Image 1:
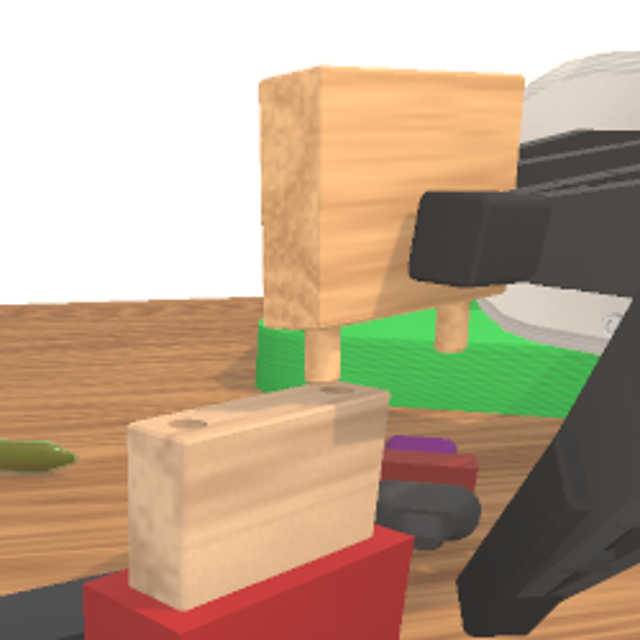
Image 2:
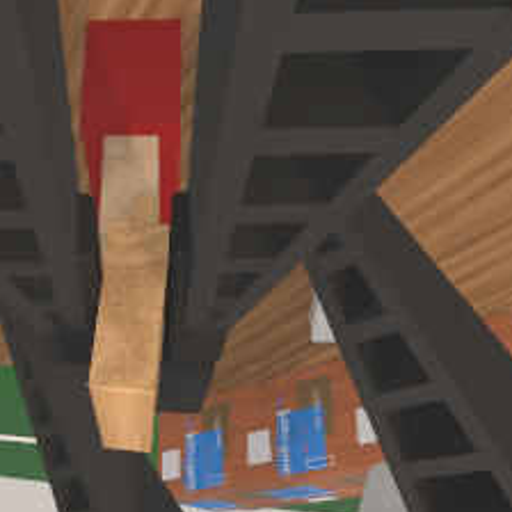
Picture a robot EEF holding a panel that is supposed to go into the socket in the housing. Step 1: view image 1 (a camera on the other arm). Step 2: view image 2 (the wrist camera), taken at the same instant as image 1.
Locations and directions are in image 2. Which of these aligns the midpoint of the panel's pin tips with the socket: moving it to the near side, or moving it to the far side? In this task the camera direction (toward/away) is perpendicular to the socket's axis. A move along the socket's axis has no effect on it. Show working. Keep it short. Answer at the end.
Image 2: leading end at [145, 241], socket at [132, 280]
Image 1: leading end at [390, 366], socket at [267, 405]
Let g be the gap along the axis, d the offset away from image 2's camera, and s the offset to the right in image 2
s ≈ 2.3 mm
In image 2 it looks -6.8 mm out along the axis: 0.89 g + 0.45 d = -6.8
In image 1 it looks 15.7 mm across the axis (right is positive): -0.7 d + 0.72 s = 15.7
Solving: g = 2.5 mm, d = -20.1 mm
So: Far side
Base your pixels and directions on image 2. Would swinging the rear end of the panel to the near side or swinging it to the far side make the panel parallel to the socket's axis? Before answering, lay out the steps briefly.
If it were straight, the panel would be seen about 60° from end-on
It's seen about 62° from end-on
Its rear end leans 62 - 60 = 2° to the far side, so its leading end points to the near side
So: Near side
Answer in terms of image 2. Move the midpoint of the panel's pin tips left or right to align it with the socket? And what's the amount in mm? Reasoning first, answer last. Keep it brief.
Leading end at [145, 241], socket at [132, 280]
Gap along the axis ≈ 2.7 mm
Pushed straight in, it lands at [146, 227]
Its miss has a component of 12.2 px right
Scale that way ≈ 5.42 px/mm
Offset = 12.2 / 5.42 = 2.3 mm
So: Left, 2.3 mm
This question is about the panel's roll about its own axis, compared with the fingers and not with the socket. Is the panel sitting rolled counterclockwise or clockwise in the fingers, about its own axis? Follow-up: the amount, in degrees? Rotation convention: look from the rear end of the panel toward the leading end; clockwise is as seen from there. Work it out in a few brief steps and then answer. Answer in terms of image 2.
Across its leading end, its midline runs from [133, 239] to [158, 242]
Square in the fingers, that would run from [133, 239] to [158, 242]
So it's rolled about 0°
So: 0°
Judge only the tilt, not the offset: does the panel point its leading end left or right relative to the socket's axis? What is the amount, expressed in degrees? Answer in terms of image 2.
Right, 5°
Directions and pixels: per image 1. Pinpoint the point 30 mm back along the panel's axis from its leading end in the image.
[400, 100]
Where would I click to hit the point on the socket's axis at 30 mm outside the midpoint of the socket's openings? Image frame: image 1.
[285, 120]
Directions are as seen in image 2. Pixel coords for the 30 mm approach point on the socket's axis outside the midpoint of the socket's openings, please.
[127, 427]
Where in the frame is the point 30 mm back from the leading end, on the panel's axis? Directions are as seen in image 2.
[125, 410]
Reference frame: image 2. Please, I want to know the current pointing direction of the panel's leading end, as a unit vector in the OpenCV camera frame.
[0.11, -0.94, 0.32]
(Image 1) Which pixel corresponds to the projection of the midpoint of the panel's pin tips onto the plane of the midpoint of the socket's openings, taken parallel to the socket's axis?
[387, 387]
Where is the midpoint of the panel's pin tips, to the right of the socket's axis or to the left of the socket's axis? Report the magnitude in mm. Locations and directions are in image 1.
Right, 14.7 mm
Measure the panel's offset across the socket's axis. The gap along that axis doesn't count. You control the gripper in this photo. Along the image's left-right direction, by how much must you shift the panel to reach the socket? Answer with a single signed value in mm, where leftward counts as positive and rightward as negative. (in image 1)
+14.7 mm
